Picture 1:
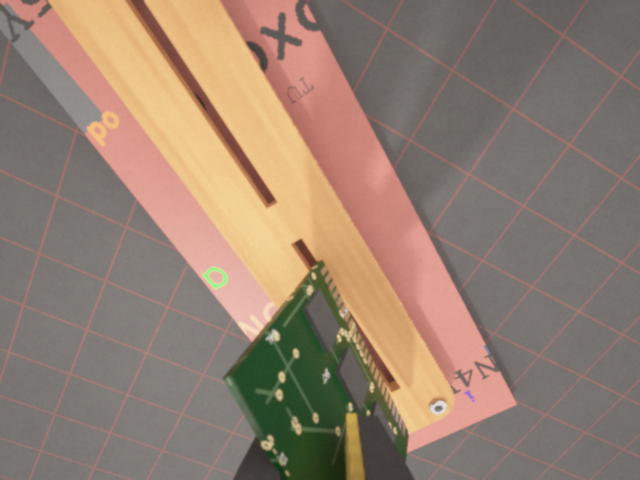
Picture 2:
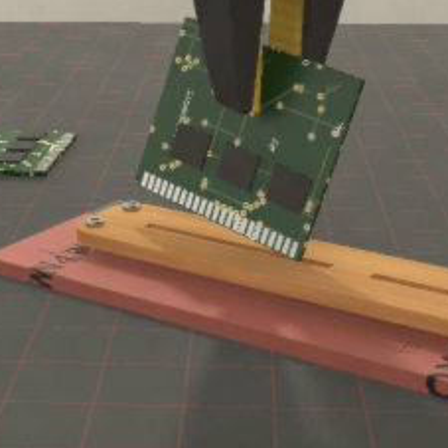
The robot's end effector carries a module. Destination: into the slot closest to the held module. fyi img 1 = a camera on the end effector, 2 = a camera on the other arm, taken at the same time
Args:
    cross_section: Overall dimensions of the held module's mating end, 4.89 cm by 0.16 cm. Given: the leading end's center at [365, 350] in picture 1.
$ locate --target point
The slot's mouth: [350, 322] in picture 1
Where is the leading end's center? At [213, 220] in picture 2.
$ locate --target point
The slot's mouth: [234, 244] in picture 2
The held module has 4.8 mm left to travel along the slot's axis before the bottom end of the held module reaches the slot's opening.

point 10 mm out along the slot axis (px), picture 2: [234, 203]
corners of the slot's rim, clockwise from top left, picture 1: [290, 244], [301, 238], [401, 388], [391, 392]

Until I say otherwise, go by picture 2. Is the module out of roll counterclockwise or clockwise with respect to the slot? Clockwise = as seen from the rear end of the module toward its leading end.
clockwise

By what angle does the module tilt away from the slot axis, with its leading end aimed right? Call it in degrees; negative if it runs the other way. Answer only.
-17

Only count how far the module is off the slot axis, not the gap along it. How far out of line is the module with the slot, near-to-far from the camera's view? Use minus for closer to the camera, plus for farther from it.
+2.7 mm
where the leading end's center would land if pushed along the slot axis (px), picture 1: [362, 338]

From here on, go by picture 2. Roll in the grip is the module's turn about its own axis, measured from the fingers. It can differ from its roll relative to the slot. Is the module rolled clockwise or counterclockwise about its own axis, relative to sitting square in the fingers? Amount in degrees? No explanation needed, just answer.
26° counterclockwise
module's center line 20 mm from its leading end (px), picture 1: [345, 409]
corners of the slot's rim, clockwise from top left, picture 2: [143, 226], [150, 223], [334, 264], [328, 268]
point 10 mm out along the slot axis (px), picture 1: [355, 348]
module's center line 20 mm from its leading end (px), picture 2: [240, 139]
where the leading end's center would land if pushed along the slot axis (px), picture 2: [213, 240]

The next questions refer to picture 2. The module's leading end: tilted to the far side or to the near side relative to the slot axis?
near side

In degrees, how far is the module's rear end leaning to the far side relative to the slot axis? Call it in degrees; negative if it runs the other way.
7
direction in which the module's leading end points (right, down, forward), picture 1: [0.29, -0.32, 0.90]
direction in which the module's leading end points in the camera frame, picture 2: [-0.30, 0.93, 0.23]

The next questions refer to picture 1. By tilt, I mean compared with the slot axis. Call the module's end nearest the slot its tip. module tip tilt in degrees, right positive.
18

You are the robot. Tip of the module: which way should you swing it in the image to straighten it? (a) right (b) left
b
